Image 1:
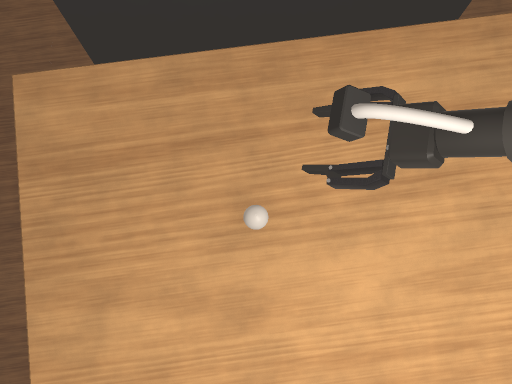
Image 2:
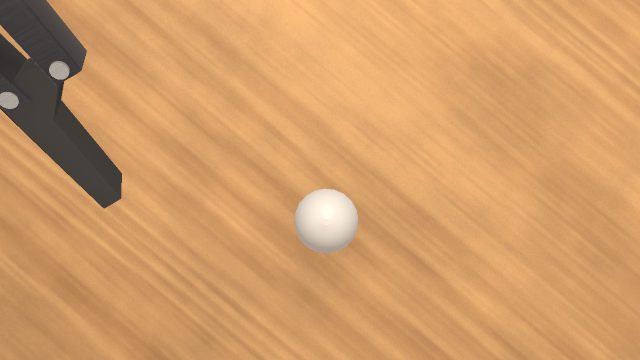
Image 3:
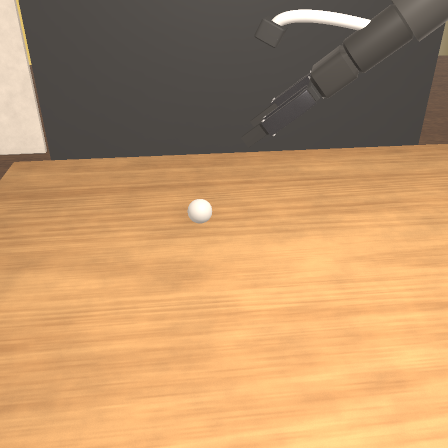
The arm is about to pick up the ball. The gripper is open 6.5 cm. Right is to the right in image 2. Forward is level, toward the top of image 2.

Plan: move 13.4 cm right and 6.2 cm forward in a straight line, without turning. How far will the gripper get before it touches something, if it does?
All the way
